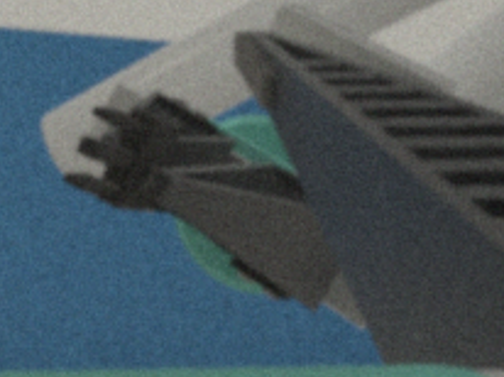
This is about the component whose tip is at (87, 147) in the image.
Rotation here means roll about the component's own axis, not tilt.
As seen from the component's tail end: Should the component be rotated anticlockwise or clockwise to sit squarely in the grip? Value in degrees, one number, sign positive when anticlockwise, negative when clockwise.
7
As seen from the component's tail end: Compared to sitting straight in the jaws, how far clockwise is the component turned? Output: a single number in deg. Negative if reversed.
7
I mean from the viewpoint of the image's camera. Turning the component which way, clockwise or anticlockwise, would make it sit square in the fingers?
clockwise
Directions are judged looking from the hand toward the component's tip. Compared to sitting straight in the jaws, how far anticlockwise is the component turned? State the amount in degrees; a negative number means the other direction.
-7
